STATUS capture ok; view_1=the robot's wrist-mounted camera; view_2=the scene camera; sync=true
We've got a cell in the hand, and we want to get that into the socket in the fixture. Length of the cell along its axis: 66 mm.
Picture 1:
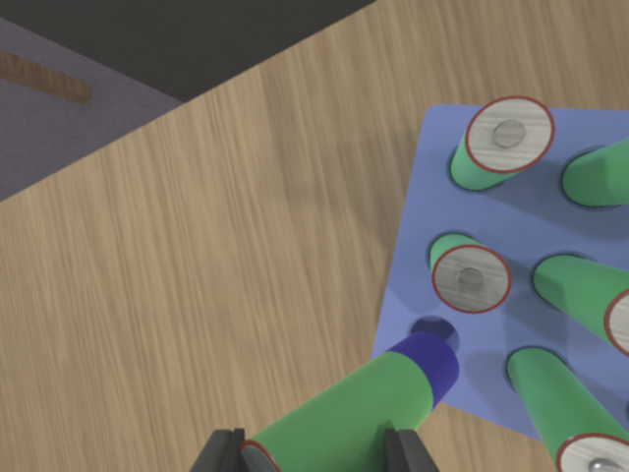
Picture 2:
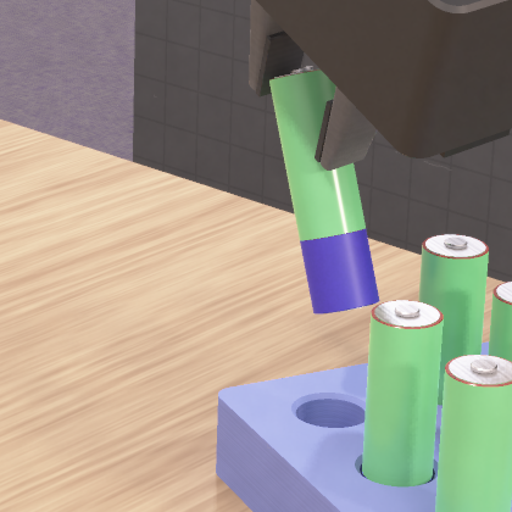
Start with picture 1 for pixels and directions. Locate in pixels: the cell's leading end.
[429, 359]
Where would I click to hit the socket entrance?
[433, 339]
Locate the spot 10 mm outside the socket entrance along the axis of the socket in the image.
[434, 350]
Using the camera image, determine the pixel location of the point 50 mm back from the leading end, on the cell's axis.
[326, 449]
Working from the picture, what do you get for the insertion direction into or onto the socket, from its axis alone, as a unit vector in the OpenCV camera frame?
[0.38, -0.07, 0.92]
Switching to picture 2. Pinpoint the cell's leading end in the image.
[346, 308]
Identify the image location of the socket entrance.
[331, 409]
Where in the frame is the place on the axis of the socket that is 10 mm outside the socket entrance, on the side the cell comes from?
[333, 376]
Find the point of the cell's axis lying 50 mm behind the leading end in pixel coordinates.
[312, 127]
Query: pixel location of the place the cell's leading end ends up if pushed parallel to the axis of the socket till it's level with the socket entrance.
[341, 402]
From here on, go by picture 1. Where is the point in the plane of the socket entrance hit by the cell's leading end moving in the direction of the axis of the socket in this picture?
[429, 327]
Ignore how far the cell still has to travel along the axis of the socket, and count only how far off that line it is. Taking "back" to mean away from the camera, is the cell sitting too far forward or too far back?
too far forward
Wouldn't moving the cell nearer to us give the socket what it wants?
No
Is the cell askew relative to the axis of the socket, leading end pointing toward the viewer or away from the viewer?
away
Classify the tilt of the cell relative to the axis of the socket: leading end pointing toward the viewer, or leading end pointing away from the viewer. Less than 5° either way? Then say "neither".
neither
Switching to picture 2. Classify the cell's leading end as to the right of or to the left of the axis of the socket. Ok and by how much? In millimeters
right, 2.7 mm
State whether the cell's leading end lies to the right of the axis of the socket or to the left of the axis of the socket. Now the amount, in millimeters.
right, 2.7 mm
